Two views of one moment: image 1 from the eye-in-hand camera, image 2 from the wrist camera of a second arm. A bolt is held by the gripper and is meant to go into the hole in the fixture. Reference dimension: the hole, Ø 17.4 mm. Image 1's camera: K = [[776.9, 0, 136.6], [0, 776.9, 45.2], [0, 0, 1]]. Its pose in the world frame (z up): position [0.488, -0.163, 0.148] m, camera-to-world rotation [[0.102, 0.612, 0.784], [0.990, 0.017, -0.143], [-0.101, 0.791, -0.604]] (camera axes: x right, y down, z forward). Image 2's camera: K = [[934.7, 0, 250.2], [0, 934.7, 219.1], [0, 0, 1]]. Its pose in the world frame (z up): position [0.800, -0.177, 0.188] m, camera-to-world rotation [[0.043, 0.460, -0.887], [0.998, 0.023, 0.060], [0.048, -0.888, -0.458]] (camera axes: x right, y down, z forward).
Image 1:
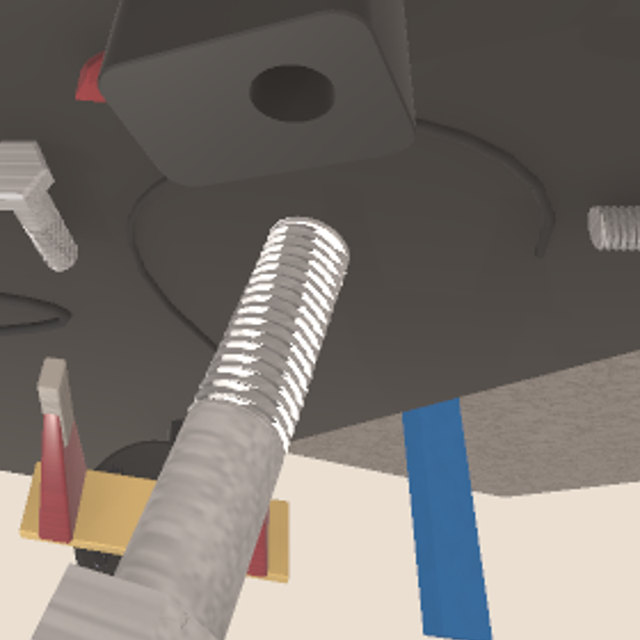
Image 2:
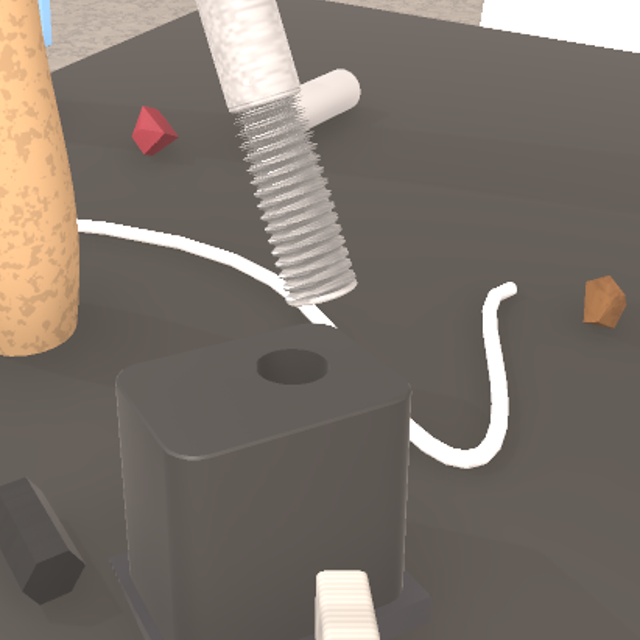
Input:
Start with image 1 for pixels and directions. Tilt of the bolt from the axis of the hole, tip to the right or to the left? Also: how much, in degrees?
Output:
15° right
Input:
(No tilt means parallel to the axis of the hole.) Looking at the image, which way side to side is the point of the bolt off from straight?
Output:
Right
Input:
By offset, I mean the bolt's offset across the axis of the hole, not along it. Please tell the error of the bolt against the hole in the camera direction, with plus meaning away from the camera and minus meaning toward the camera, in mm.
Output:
+16 mm
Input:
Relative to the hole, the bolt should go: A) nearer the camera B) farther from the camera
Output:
A
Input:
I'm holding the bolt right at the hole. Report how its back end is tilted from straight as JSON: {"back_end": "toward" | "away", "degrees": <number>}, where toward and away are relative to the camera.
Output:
{"back_end": "toward", "degrees": 13}
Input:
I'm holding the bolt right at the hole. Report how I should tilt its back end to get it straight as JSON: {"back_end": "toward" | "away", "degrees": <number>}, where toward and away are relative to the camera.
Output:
{"back_end": "away", "degrees": 13}
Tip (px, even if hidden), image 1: (309, 246)
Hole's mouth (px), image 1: (291, 94)
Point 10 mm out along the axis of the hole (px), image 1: (290, 132)
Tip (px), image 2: (322, 294)
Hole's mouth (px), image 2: (292, 366)
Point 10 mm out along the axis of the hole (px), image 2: (292, 327)
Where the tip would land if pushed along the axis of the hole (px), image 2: (321, 399)
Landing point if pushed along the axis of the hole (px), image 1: (312, 144)
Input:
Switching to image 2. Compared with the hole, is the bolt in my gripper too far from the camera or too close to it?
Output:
It's too close to the camera.
